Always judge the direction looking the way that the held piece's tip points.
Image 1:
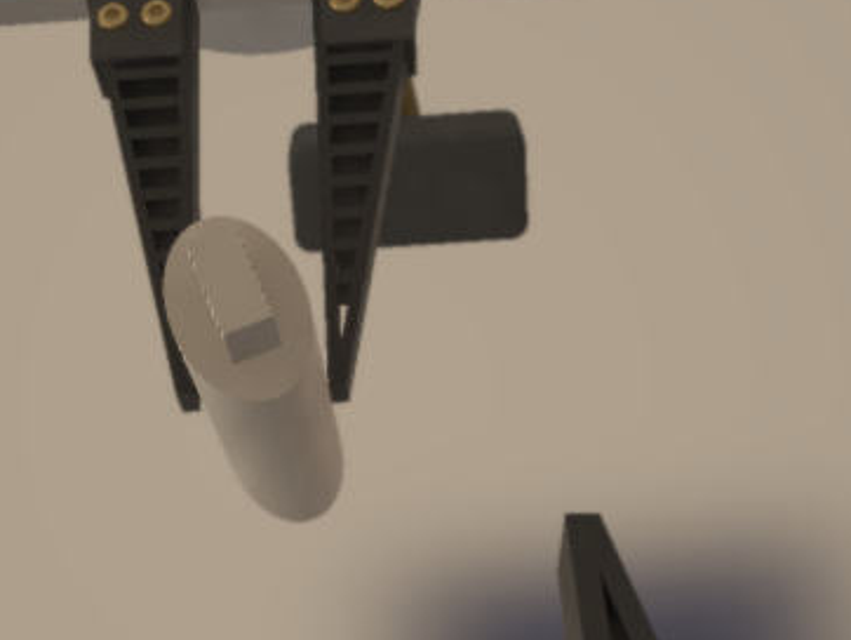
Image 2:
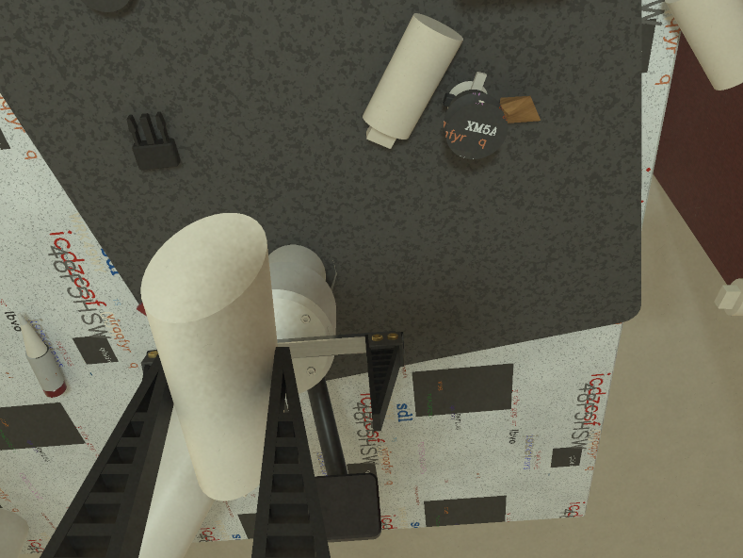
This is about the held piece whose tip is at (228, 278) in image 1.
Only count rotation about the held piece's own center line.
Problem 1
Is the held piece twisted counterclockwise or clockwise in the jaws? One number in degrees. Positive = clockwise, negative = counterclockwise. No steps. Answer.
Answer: 20
